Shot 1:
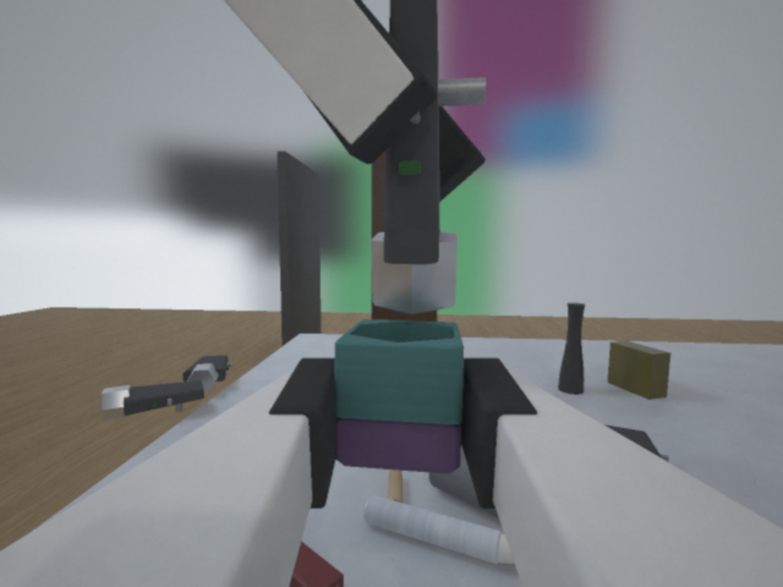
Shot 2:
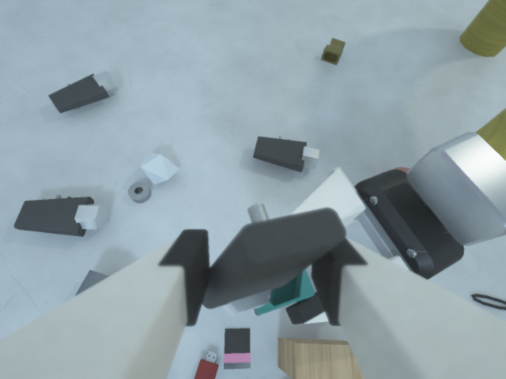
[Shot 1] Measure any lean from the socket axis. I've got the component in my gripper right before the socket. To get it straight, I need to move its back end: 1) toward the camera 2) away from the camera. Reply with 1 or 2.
2
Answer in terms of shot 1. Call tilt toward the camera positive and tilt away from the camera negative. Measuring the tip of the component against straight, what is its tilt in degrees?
-11.8°
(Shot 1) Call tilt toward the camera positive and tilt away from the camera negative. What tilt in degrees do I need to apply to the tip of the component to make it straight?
+11.8°
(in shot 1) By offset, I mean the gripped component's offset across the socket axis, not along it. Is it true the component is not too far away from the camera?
No
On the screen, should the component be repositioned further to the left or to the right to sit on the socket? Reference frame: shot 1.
It should be repositioned further to the left.
